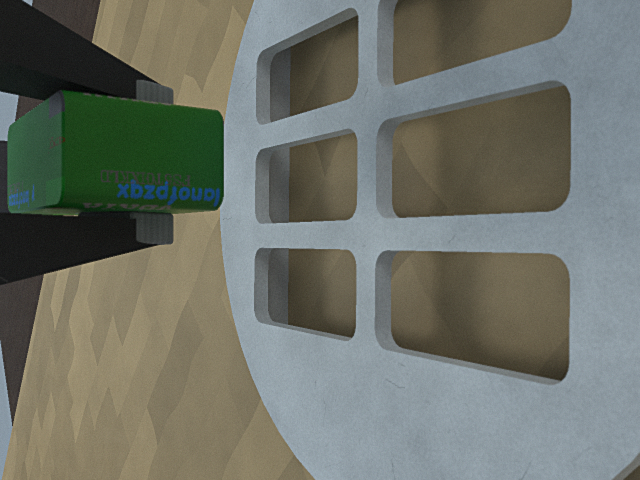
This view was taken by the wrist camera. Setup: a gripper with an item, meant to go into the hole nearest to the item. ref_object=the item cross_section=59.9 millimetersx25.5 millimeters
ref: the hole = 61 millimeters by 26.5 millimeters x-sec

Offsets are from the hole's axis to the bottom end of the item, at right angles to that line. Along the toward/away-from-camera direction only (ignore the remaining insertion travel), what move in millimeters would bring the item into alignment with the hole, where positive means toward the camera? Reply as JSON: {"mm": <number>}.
{"mm": -1.4}

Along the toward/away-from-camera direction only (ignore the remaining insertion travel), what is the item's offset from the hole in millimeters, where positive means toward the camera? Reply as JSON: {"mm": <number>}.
{"mm": 1.4}

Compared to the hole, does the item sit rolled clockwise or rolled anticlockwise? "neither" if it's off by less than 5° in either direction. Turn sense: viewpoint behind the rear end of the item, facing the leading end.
neither

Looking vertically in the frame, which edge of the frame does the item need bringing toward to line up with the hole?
The bottom edge

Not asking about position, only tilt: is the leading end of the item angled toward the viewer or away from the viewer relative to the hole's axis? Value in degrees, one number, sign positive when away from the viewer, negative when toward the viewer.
+2

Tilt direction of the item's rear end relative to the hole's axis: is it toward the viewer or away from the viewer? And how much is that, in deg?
Toward, 2°

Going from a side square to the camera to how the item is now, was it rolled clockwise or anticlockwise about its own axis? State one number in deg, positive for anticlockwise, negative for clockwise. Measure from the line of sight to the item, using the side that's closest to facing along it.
+6

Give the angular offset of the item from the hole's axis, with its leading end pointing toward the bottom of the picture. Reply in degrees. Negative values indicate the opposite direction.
0

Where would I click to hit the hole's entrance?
(300, 180)

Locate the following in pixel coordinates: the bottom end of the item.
(176, 169)

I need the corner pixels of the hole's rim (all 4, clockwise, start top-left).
(255, 150), (357, 126), (357, 219), (254, 224)

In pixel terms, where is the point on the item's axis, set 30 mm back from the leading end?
(66, 162)

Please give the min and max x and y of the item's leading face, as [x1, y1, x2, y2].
[138, 109, 224, 215]

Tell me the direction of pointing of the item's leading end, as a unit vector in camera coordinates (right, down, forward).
[0.81, 0.00, 0.58]

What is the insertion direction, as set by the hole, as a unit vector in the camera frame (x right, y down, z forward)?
[0.83, 0.01, 0.56]

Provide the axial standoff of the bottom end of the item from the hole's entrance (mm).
42.5 mm

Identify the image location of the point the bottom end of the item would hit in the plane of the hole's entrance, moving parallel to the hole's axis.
(302, 178)

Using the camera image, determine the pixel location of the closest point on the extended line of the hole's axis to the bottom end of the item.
(174, 171)

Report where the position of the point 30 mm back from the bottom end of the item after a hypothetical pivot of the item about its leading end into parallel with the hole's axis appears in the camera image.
(65, 161)
